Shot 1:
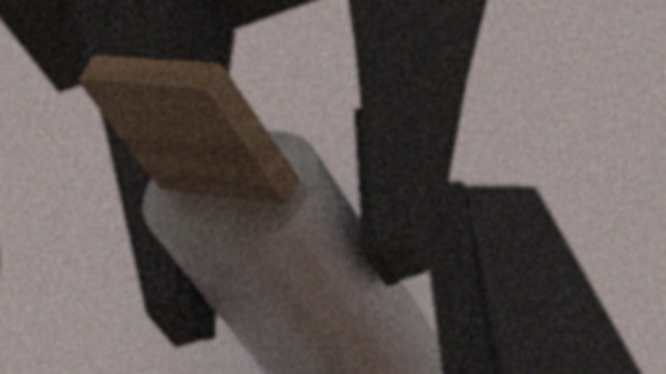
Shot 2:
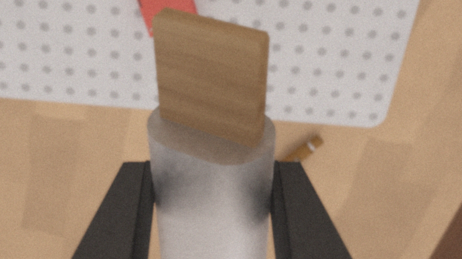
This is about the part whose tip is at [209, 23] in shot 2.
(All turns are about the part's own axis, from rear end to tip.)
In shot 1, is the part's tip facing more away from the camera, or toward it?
Toward
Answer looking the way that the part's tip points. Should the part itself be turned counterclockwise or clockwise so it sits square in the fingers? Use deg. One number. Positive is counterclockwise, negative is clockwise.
-28
